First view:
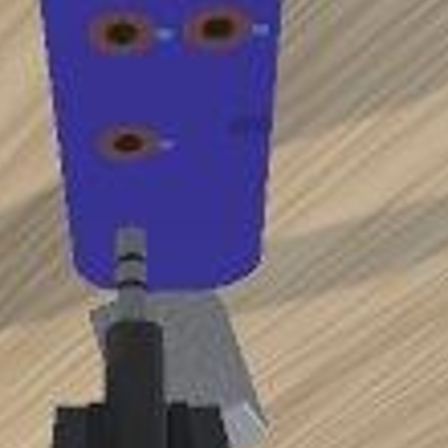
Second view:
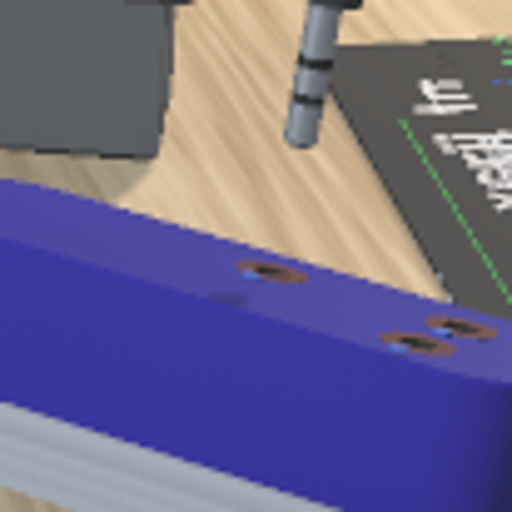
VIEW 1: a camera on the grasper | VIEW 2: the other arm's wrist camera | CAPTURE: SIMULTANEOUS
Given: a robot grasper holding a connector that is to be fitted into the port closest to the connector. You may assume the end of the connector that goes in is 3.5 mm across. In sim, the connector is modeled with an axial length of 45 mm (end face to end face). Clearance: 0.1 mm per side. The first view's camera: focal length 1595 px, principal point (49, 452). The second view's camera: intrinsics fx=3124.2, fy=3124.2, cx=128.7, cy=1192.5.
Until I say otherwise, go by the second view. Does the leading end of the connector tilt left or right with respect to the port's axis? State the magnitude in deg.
left, 0.1°
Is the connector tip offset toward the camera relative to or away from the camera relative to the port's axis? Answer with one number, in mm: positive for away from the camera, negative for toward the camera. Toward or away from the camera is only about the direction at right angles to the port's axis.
0
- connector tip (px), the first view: (130, 230)
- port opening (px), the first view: (128, 143)
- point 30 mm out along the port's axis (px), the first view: (133, 359)
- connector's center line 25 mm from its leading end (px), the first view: (135, 418)
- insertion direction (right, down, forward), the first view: [0.00, -0.92, 0.40]
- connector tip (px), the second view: (299, 145)
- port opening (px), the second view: (271, 272)
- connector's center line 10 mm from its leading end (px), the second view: (318, 42)
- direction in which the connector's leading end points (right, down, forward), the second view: [-0.16, 0.85, 0.49]
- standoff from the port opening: 13 mm
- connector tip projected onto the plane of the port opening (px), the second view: (275, 273)
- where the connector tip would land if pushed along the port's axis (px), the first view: (128, 141)
